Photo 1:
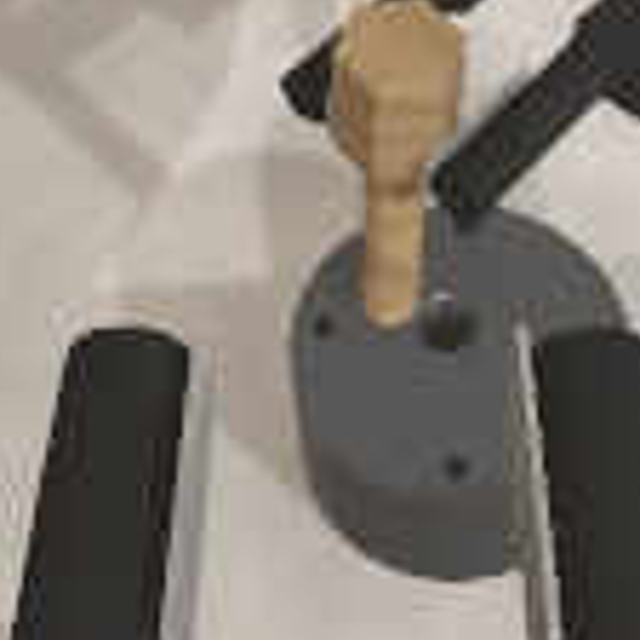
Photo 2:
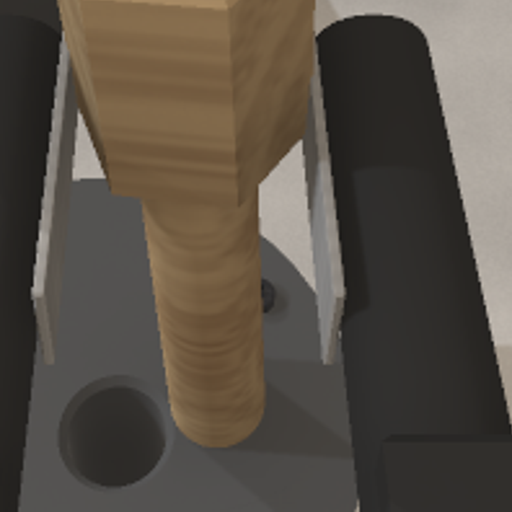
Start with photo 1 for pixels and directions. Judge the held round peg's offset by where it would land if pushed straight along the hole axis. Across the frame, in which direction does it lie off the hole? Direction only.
left
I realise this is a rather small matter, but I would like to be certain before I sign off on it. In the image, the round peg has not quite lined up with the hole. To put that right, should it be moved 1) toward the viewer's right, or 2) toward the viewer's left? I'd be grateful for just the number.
1
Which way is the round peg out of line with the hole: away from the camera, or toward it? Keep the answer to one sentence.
It is out of line away from the camera.
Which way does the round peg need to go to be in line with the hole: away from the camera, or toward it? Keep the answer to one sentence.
It needs to go toward the camera.
